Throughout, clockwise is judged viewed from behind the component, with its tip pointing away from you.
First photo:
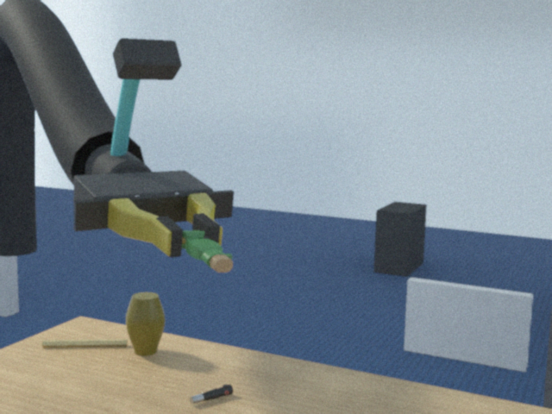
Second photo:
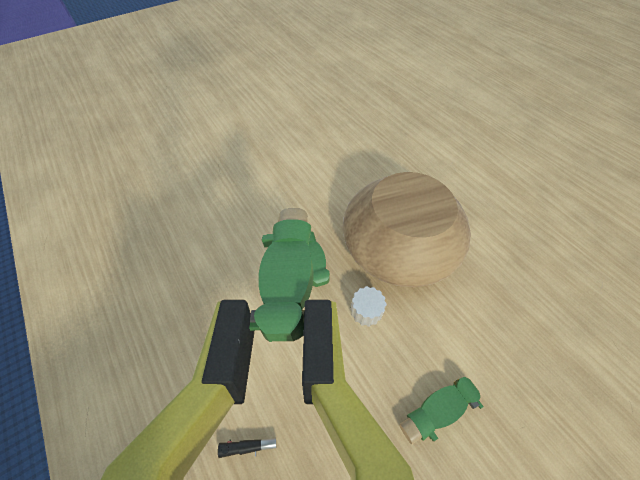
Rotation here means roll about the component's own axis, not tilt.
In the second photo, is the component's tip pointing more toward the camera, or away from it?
Away
